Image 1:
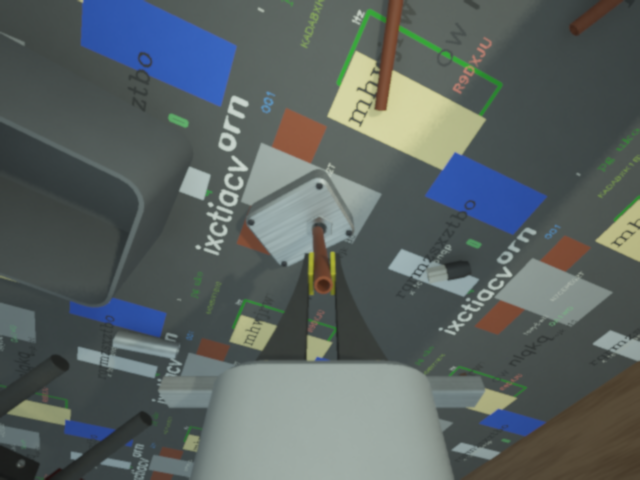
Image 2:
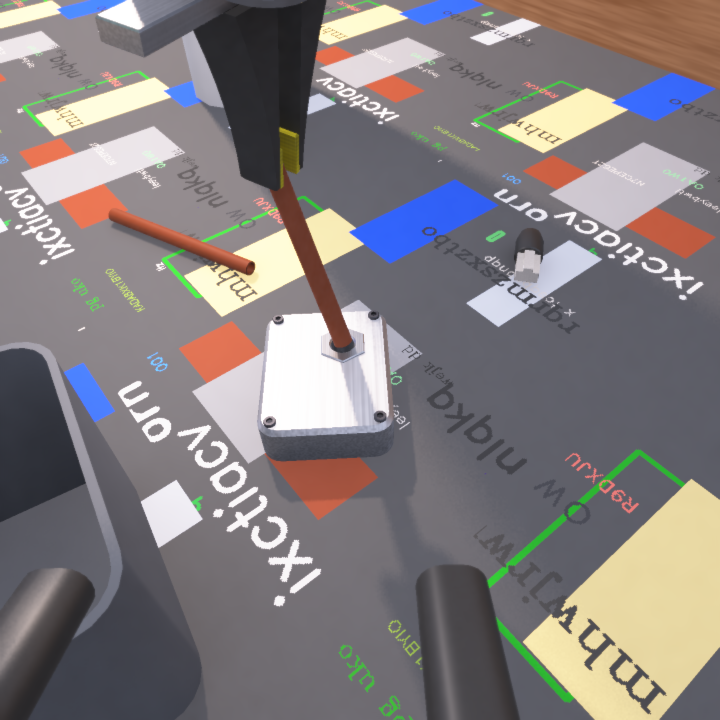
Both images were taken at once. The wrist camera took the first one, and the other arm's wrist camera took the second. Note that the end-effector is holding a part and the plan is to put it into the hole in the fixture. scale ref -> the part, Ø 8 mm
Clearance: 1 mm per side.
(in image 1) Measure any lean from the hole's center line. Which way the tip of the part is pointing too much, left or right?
It points too much to the left.

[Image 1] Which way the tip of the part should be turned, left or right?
It should be turned to the right.

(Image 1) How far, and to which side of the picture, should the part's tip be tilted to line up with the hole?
2° to the right

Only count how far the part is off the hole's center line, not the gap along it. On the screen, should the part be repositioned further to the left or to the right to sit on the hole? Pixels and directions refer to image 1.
It should be repositioned further to the right.

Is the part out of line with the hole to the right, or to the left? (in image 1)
left

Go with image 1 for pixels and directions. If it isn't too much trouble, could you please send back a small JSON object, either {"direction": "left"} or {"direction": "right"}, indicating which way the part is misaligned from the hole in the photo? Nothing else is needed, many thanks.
{"direction": "left"}

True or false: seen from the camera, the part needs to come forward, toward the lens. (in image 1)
True

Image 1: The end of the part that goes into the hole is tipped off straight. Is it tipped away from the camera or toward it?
away
